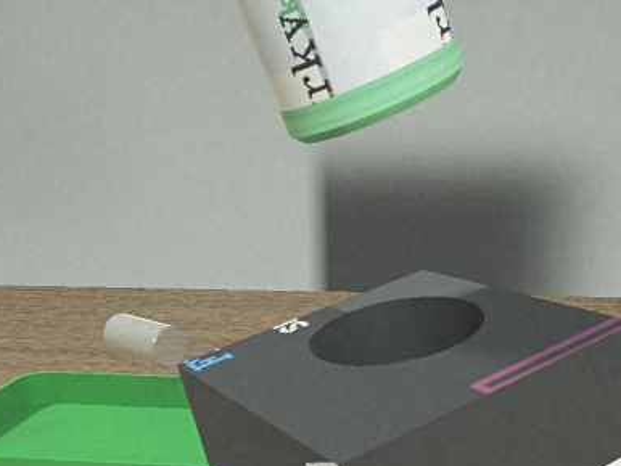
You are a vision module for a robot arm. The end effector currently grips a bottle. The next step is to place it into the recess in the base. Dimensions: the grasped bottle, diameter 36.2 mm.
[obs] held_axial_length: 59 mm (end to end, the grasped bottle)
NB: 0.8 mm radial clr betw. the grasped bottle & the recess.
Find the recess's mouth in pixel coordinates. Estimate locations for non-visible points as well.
(395, 328)
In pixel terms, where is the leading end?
(378, 108)
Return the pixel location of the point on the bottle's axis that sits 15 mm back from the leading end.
(349, 27)
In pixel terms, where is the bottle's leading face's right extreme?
(456, 76)
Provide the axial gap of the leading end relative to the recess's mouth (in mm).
42 mm
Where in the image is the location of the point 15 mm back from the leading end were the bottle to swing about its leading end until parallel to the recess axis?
(364, 23)
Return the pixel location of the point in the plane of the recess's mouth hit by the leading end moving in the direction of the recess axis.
(410, 311)
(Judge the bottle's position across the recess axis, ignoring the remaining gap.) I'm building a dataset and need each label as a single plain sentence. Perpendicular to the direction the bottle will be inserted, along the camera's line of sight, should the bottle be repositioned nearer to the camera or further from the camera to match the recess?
It should be repositioned nearer to the camera.
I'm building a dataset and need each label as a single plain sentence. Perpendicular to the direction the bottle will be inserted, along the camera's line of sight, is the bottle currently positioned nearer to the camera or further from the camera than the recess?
It is positioned further from the camera.
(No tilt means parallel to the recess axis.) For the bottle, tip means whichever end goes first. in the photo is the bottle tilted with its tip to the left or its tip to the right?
right
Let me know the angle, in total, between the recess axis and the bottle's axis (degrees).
11°
